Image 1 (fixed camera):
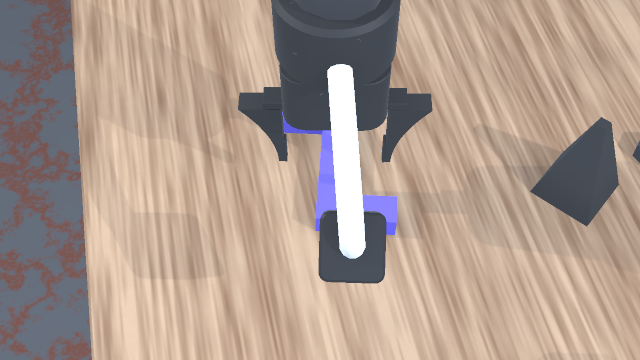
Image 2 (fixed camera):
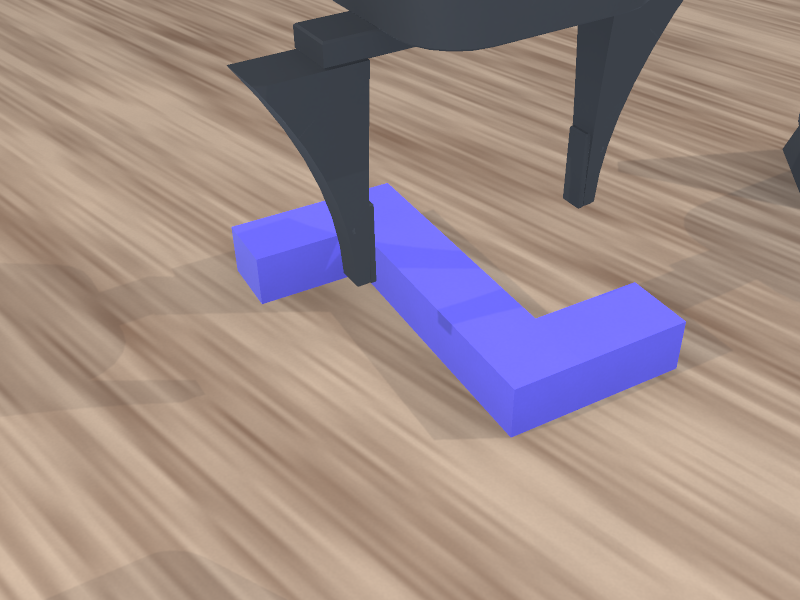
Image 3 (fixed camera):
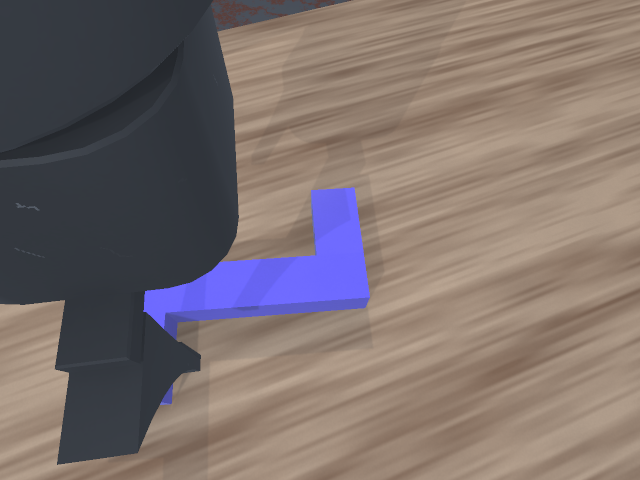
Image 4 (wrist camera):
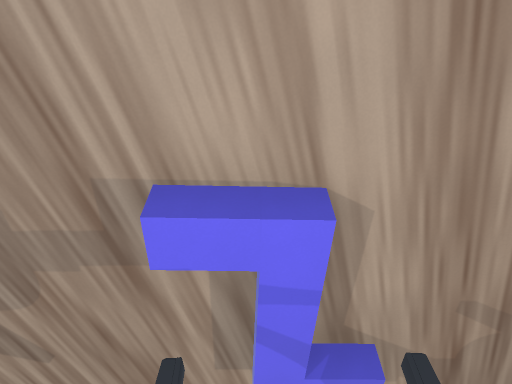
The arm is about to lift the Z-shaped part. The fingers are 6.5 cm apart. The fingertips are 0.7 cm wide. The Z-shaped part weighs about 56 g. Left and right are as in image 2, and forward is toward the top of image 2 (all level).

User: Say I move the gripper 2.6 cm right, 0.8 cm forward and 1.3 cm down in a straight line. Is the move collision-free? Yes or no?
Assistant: Yes
